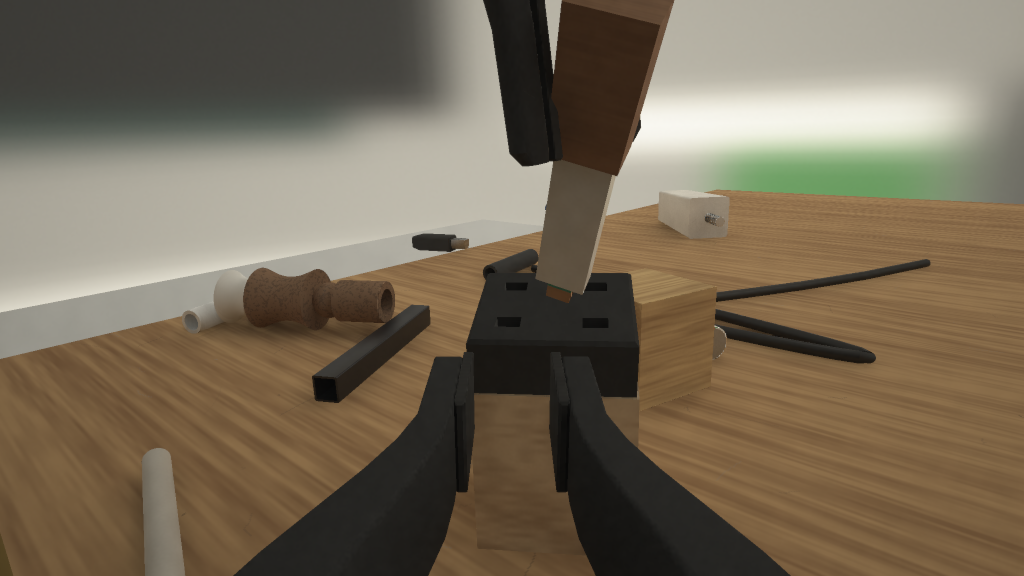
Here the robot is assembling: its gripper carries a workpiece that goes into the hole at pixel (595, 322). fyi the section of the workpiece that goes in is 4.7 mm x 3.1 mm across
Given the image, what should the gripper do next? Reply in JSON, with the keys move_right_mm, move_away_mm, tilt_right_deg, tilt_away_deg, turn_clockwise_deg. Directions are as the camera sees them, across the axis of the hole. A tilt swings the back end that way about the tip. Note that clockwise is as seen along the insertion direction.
{"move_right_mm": 7.1, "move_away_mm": 4.6, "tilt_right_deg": -9, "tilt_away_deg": 18, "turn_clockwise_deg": -15}
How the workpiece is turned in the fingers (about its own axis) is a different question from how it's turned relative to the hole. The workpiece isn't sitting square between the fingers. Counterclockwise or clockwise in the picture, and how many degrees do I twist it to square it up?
Clockwise, 31°
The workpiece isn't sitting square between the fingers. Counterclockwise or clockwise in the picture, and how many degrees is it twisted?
Counterclockwise, 31°
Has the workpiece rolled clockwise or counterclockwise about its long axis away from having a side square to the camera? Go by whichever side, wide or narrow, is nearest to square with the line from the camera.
Clockwise
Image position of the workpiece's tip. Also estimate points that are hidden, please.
(559, 294)
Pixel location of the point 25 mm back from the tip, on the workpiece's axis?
(579, 194)
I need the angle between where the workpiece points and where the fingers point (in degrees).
33
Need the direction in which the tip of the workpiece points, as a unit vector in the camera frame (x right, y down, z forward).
[-0.07, 0.66, 0.75]
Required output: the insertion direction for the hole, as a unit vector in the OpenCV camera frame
[0.06, 0.87, 0.50]
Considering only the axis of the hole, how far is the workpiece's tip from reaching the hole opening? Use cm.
0.97 cm
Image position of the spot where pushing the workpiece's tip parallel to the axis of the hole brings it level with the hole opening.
(560, 335)
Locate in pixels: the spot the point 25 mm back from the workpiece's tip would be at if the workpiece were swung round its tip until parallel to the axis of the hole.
(556, 170)
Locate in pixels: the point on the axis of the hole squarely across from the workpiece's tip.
(595, 282)
